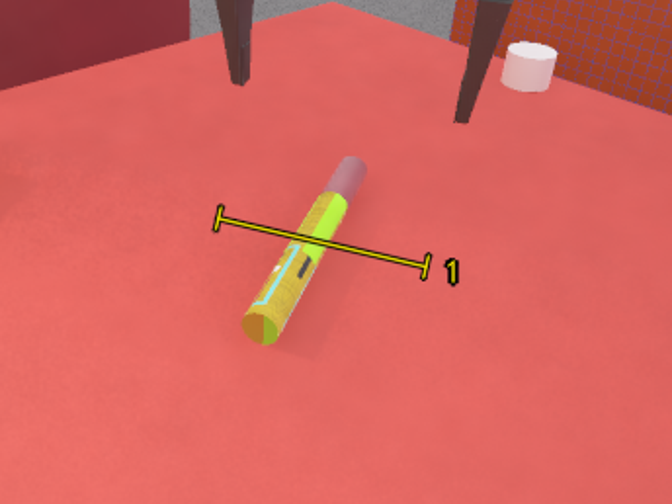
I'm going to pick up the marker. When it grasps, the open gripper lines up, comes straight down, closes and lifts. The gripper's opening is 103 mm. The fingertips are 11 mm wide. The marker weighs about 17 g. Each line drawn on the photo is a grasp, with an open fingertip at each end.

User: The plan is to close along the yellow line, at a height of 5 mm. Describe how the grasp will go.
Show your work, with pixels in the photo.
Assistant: Open fingertips: (218, 218) and (426, 266)
Way in: clear.
The fingers overlap it by 11 mm from their tips.
Width at the pads: 15 mm
Once gripped, the pads press on it head-on.
Weight: about 17 g
Center of mass: (314, 236), 1 mm horizontally from the middle of where it's gripped
The pads can hold that.
Answer: It's held firmly, and lifts cleanly.
